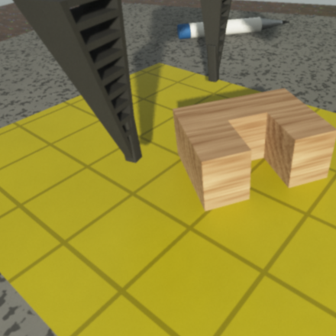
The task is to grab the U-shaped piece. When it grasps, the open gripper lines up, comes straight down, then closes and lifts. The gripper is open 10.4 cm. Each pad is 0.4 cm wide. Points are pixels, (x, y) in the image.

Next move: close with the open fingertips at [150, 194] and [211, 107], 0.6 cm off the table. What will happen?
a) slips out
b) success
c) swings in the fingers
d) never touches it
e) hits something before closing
a
